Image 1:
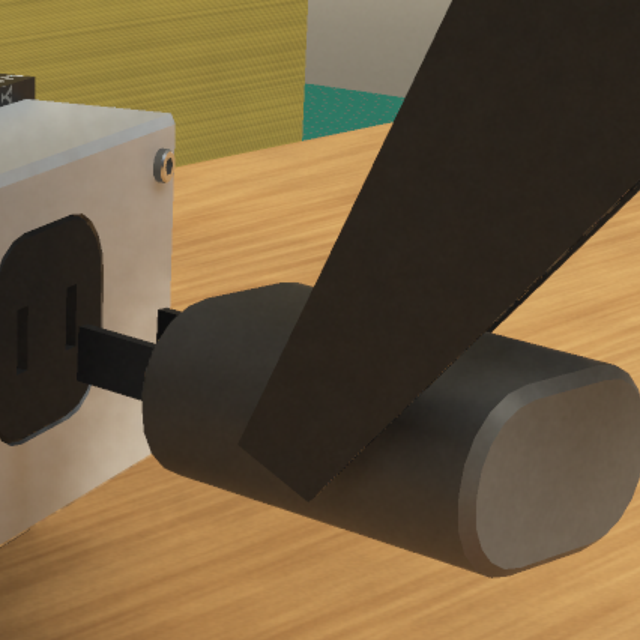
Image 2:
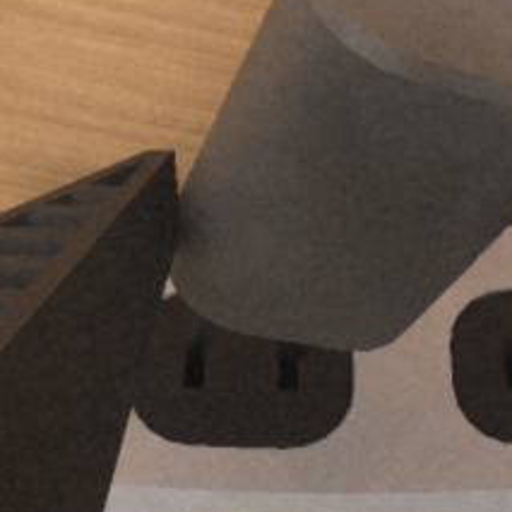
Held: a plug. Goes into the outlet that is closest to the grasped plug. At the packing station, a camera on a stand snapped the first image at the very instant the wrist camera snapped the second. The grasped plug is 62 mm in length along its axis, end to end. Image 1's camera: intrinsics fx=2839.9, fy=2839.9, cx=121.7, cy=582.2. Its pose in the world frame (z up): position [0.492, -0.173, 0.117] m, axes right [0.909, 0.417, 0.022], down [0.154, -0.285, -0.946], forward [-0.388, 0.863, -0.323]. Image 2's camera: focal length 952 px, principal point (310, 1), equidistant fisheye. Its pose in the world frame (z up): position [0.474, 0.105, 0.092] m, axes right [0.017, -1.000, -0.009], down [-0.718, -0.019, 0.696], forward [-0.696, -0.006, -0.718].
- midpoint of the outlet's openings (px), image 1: (47, 328)
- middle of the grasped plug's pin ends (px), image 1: (119, 343)
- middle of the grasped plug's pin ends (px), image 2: (245, 333)
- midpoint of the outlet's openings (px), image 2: (241, 364)
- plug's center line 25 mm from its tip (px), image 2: (316, 235)
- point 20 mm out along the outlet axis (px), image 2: (234, 297)
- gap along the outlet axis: 9.6 mm
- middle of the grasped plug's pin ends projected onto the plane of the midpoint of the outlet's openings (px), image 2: (248, 363)
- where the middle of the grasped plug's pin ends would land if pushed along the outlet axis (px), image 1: (43, 332)
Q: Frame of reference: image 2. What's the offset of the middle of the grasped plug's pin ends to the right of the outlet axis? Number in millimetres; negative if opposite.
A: 0.9
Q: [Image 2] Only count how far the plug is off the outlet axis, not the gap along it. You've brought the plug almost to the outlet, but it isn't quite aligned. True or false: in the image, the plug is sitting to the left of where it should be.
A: False
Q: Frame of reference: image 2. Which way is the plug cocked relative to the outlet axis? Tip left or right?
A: left
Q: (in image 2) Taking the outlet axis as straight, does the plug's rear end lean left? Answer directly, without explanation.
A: no
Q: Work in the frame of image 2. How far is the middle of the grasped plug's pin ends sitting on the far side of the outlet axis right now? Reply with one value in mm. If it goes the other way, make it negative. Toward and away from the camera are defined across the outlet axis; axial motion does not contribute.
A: 0.2
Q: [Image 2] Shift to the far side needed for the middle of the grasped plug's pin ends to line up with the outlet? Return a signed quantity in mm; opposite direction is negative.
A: -0.2
